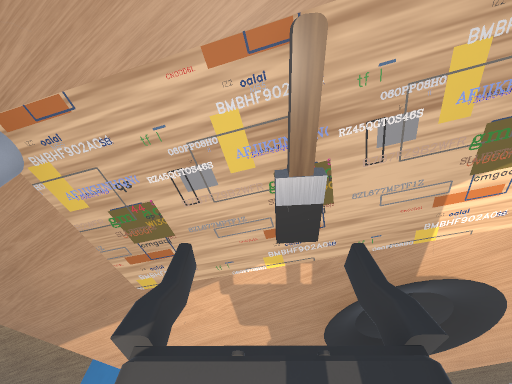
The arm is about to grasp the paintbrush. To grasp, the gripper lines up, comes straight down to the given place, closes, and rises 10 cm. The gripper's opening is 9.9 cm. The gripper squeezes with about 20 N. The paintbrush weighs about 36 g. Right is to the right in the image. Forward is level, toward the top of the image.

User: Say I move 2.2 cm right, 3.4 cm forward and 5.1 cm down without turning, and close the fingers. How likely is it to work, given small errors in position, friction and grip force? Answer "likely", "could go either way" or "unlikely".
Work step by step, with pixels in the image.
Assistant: Open fingertips: (231, 170) and (363, 170)
Their height above the table: 0.8 cm
Way in: clear.
The fingers overlap it by 0.5 cm from their tips.
Width at the pads: 3.7 cm
Once gripped, the pads press on it head-on.
Weight: about 36 g
Center of mass: (299, 173), 0.1 cm horizontally from the middle of where it's gripped
The pads can hold that.
Answer: likely
